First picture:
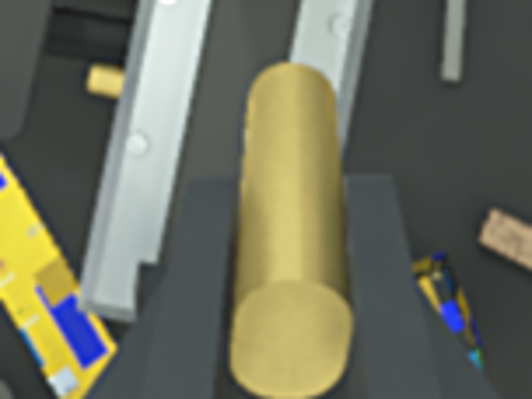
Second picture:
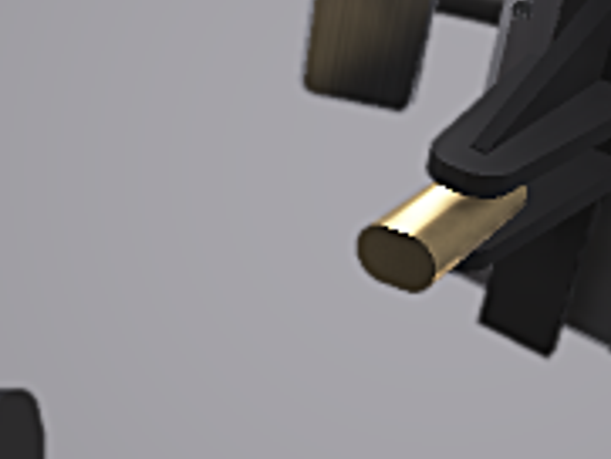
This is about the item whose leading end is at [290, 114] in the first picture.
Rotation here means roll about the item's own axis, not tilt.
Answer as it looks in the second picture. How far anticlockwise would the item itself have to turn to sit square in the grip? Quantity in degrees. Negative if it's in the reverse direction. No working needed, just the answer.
-7.0
